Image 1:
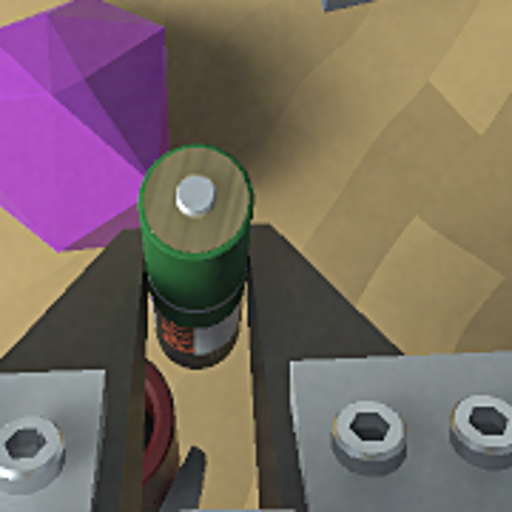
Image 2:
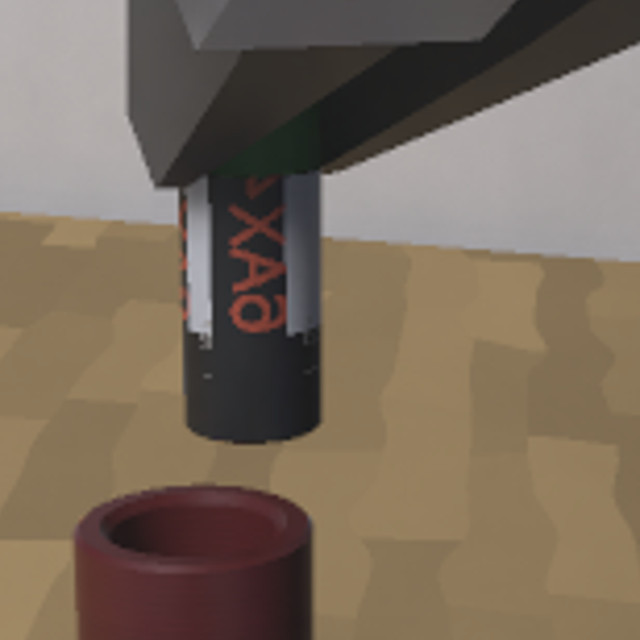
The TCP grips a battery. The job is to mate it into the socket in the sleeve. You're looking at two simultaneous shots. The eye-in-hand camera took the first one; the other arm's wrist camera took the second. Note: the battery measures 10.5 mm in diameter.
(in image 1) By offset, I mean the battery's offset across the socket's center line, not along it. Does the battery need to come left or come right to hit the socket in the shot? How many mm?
Left, 10.4 mm

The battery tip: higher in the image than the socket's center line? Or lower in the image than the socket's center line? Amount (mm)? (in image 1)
higher, 10.2 mm

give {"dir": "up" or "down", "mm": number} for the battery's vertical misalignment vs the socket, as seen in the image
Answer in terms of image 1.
{"dir": "up", "mm": 10.2}

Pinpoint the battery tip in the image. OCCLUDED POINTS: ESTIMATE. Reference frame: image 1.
(197, 323)

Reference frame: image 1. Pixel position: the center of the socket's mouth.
(107, 420)

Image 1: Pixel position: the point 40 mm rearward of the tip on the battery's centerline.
(196, 213)

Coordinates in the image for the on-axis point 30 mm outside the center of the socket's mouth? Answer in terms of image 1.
(84, 363)

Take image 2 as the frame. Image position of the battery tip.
(253, 425)

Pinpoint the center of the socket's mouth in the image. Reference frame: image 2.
(193, 522)

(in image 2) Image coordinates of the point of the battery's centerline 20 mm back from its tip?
(249, 163)

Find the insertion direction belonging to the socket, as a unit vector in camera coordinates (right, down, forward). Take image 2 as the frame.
[0.01, 0.98, 0.20]

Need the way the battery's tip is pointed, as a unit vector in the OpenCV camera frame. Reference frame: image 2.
[0.01, 0.98, 0.20]

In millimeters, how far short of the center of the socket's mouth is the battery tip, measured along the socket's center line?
2.5 mm

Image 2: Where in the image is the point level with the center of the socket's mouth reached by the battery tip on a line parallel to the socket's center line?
(254, 456)

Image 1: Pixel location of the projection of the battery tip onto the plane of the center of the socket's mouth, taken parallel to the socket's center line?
(197, 328)

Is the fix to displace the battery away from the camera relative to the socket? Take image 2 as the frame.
No

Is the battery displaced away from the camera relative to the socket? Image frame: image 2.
Yes
